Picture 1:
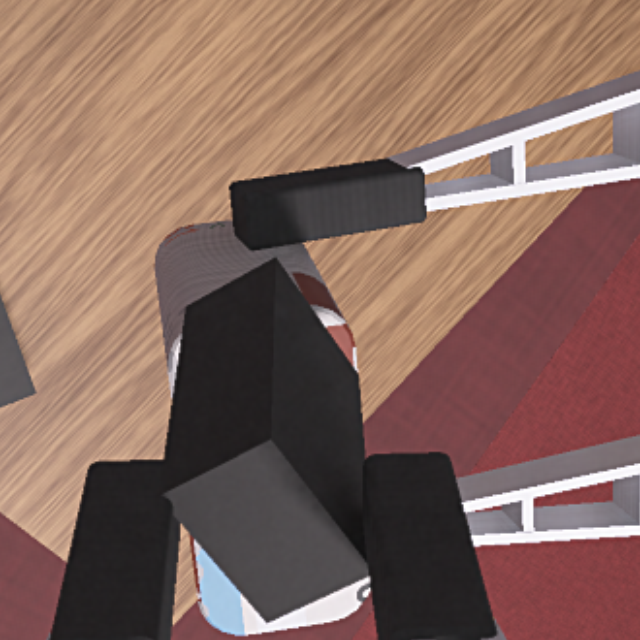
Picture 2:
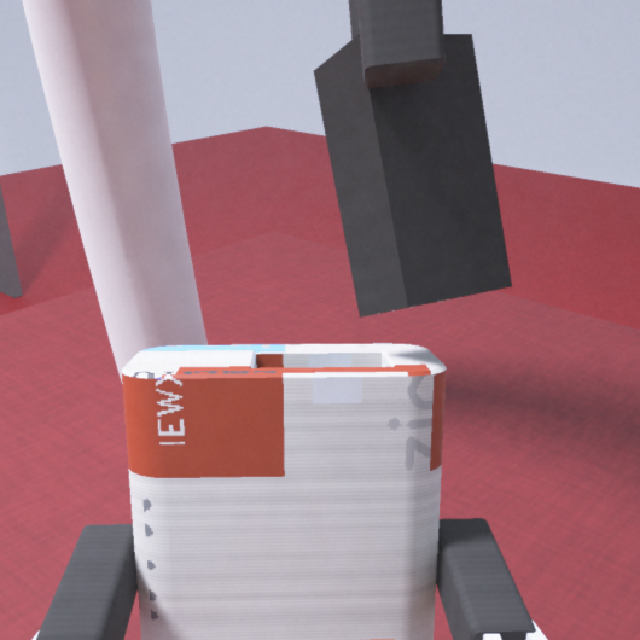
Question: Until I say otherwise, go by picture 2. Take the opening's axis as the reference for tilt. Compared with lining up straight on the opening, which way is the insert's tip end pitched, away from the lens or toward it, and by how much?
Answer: Toward the lens, 8°

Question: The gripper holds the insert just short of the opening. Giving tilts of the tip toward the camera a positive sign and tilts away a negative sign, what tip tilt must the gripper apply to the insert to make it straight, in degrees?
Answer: -8°

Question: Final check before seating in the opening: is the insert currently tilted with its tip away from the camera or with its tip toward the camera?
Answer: It is tilted with its tip 8° toward the camera.

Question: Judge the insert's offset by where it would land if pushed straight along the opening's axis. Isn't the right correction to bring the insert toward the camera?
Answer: Yes

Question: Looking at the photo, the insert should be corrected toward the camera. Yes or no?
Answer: Yes

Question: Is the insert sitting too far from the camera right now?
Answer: Yes

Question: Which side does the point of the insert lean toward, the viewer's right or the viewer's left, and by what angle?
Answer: The viewer's right, 12°

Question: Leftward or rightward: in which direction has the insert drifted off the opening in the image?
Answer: Rightward

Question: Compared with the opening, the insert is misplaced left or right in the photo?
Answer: Right

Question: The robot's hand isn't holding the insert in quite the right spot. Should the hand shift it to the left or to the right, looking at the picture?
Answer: It should shift it to the left.
